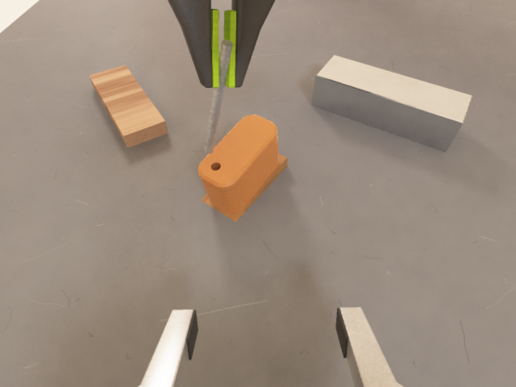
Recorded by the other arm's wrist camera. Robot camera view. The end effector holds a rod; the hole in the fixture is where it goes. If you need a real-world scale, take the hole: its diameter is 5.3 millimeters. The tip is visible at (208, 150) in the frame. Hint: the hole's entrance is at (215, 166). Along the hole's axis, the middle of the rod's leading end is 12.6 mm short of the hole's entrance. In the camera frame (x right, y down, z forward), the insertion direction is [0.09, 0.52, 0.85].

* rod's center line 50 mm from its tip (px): (223, 63)
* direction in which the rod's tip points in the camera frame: [-0.23, 0.59, 0.77]
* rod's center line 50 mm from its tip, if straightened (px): (181, 69)
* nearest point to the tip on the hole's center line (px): (211, 151)
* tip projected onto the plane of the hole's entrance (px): (213, 165)
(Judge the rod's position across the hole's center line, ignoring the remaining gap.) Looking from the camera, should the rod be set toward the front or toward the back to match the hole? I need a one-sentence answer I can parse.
It should be set toward the front.
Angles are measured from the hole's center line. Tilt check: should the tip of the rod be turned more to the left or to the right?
right
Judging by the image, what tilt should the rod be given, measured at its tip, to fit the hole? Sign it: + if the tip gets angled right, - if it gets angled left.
19°
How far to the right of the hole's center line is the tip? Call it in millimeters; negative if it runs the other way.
-0.9
